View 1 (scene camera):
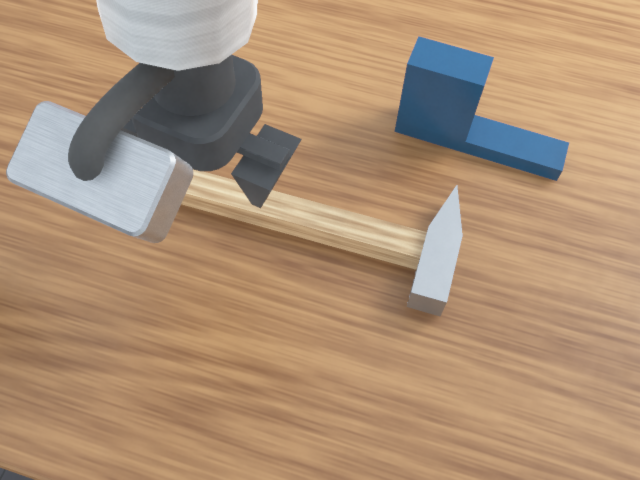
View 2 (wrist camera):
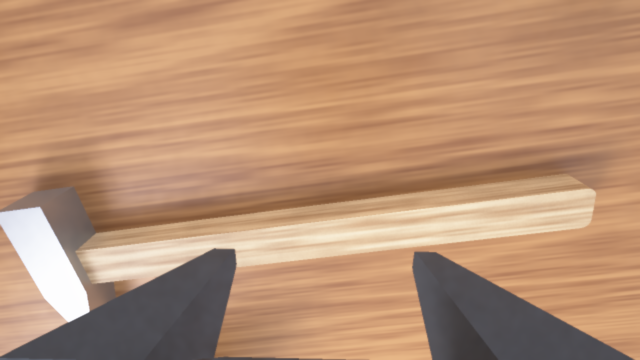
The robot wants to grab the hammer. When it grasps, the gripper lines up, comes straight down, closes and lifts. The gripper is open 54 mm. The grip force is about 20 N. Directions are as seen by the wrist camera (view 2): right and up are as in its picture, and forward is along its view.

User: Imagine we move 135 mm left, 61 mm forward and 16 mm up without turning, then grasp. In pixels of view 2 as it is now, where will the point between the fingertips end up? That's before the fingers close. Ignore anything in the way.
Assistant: (42, 196)

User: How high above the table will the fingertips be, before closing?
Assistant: 12 mm

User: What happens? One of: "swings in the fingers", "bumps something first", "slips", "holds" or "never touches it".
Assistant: holds

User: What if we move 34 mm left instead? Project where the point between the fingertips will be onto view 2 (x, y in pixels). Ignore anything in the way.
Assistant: (214, 258)

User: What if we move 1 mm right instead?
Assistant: (327, 258)

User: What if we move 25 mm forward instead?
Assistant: (323, 242)

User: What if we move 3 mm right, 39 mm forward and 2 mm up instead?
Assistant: (329, 231)

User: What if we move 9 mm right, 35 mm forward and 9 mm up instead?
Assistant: (344, 216)

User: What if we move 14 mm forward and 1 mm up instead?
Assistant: (323, 246)
